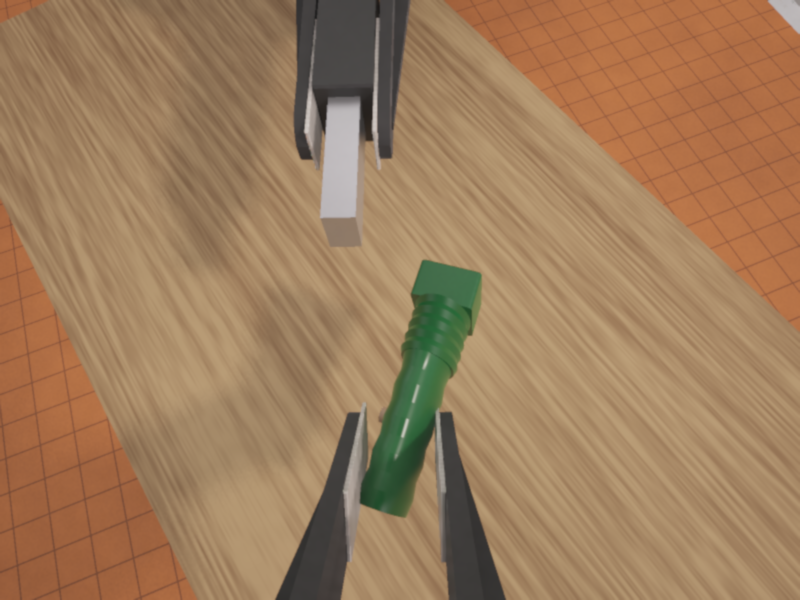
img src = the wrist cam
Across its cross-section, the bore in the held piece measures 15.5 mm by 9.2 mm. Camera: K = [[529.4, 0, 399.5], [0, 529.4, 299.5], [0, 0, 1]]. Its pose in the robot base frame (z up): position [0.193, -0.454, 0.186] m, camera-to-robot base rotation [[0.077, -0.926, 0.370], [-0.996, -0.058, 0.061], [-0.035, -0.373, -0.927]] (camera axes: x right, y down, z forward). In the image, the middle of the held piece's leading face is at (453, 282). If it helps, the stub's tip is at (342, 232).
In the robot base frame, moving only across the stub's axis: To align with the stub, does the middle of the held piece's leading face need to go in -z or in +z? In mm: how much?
19.6 mm +z

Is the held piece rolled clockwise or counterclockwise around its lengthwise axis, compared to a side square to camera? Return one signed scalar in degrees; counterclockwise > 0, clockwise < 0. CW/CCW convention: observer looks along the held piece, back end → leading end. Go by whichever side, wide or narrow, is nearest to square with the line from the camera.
9

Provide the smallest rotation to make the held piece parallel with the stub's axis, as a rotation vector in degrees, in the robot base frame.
[0, 2, 18]

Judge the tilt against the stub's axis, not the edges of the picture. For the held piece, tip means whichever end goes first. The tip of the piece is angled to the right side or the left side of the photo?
It is angled to the right side.

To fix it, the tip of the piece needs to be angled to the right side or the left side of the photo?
It needs to be angled to the left side.

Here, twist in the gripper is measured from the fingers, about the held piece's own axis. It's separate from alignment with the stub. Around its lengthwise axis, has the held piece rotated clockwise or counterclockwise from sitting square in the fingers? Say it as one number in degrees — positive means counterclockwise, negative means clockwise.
6

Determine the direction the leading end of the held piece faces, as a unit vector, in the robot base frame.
[0.97, -0.24, 0.03]

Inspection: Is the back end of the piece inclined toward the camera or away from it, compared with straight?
The back end is inclined 2° away from the camera.

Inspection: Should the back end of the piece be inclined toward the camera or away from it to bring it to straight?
The back end should be inclined 2° toward the camera.

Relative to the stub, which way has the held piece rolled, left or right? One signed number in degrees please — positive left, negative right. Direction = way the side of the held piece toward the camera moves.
5

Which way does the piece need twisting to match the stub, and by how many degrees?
Clockwise, 5°

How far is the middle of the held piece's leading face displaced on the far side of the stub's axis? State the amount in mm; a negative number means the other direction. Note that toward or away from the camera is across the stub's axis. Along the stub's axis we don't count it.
18.6

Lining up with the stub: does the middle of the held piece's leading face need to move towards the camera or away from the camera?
Towards

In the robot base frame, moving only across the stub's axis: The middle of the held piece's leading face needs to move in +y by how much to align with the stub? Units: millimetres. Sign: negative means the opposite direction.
27.6
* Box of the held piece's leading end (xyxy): [421, 257, 482, 304]
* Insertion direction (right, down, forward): [0.00, -0.93, 0.38]
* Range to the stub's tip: 12.9 cm
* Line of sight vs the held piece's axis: 68°
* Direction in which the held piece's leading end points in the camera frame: [0.31, -0.90, 0.32]
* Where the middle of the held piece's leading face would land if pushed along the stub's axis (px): (452, 266)
